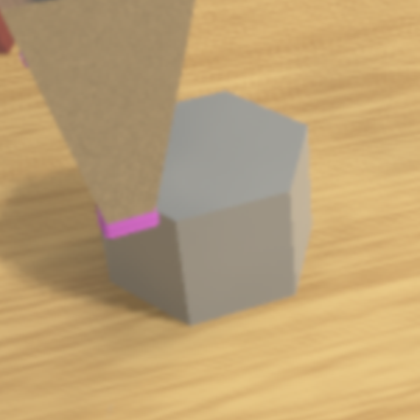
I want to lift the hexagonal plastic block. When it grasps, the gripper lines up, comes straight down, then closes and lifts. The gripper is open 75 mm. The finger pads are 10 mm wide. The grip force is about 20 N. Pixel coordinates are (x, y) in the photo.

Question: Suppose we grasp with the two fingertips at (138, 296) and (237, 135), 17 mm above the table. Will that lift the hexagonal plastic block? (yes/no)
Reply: yes
